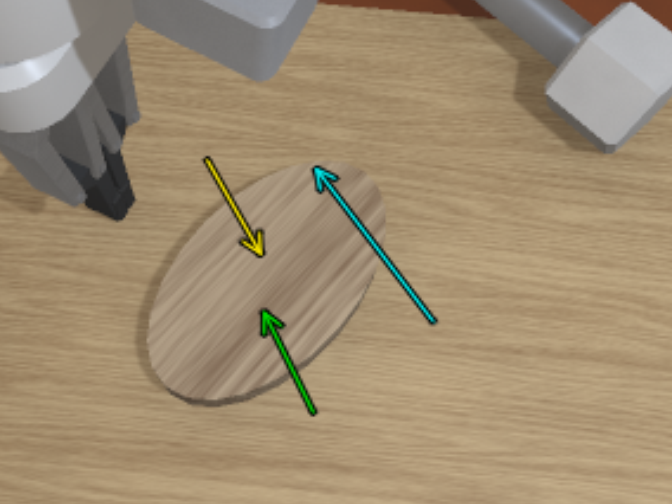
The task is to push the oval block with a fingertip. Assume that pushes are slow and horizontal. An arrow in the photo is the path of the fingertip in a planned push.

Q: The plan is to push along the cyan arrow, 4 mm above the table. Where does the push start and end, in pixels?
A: From (433, 321) to (316, 169)

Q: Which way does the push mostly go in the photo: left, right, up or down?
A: up

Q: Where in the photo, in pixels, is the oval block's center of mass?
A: (270, 279)

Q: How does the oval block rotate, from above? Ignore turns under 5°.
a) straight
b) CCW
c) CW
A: b
